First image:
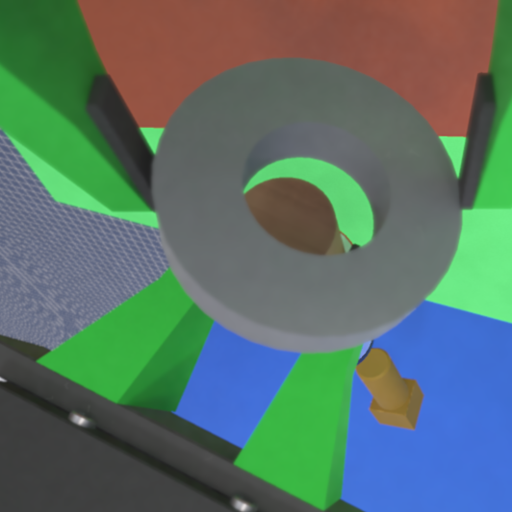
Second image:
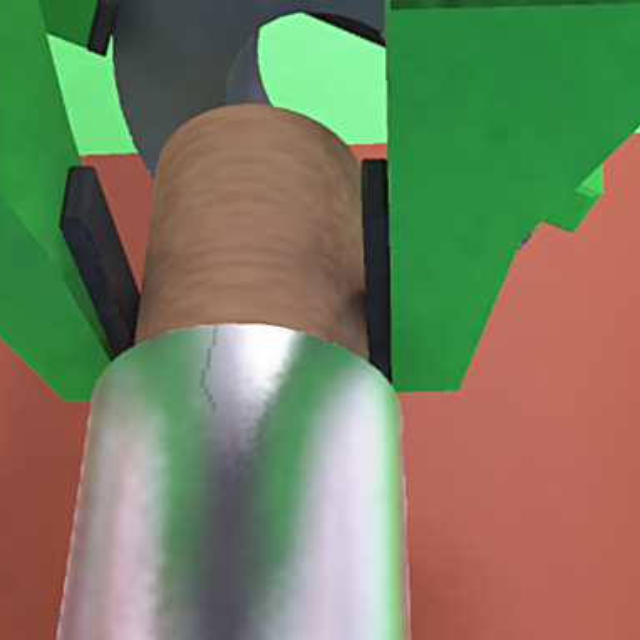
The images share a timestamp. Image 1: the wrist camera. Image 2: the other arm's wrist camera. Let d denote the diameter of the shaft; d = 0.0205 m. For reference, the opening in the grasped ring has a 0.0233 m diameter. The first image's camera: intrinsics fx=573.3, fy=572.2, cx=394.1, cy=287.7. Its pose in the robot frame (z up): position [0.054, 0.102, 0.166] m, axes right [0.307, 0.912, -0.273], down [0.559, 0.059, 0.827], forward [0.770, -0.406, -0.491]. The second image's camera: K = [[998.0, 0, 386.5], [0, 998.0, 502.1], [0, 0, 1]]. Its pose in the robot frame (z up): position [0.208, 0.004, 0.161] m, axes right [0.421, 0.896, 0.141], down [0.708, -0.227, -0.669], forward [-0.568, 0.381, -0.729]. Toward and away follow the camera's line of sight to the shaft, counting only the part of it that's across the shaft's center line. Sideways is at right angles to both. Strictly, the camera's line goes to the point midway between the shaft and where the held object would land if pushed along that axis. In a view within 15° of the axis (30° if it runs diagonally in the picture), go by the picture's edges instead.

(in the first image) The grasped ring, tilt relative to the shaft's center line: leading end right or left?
Left
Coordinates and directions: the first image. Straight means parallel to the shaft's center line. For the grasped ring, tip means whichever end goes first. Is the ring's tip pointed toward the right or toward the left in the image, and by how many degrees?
Toward the left, 17°
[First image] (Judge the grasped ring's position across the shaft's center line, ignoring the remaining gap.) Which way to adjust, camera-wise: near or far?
Far.
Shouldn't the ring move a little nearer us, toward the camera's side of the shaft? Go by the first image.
No
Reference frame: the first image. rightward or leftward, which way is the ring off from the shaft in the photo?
rightward
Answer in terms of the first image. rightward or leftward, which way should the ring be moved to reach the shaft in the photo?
leftward
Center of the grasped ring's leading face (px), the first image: (308, 216)
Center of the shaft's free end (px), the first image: (282, 225)
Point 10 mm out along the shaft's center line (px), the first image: (271, 202)
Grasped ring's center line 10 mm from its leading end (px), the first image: (318, 189)
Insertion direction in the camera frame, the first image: [0.01, 0.29, 0.96]
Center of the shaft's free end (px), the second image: (261, 190)
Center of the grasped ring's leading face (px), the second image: (332, 125)
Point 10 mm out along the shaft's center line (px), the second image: (265, 120)
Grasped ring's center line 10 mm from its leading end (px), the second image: (356, 77)
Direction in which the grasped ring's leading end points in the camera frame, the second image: [-0.23, 0.76, -0.61]
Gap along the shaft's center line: 10 mm
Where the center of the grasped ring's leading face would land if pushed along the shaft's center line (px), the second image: (332, 192)
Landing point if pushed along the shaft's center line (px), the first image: (316, 237)
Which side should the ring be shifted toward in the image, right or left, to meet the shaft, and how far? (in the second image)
Left, 7 mm
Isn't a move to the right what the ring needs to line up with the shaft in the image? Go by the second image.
No
